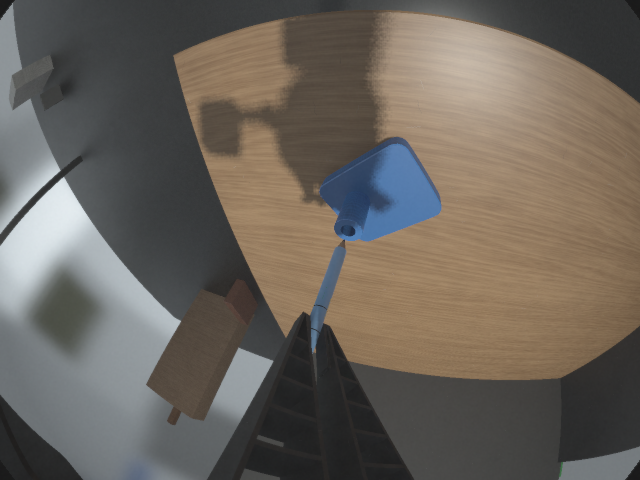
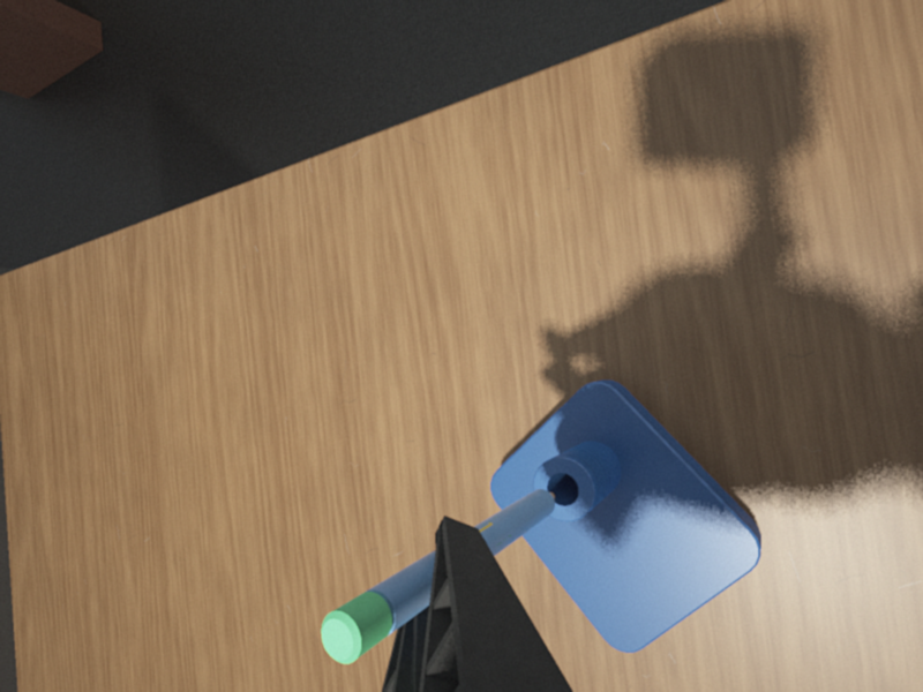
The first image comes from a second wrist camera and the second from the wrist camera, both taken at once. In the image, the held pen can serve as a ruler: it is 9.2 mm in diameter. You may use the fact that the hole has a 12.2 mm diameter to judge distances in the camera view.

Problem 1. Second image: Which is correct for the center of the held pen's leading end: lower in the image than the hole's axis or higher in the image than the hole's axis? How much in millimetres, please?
higher, 0.6 mm
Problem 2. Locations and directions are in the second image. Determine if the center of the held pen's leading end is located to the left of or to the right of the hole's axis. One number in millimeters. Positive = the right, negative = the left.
0.4
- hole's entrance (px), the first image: (348, 230)
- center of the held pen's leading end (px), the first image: (344, 239)
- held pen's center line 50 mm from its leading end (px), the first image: (325, 294)
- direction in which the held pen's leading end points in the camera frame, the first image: [0.30, -0.69, 0.65]
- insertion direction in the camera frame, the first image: [0.30, -0.69, 0.65]
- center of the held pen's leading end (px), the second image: (553, 494)
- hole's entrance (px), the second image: (562, 489)
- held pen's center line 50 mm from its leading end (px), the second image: (491, 536)
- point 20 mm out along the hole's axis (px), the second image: (543, 502)
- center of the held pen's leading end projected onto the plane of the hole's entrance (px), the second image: (563, 487)
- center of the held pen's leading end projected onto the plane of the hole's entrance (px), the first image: (347, 230)
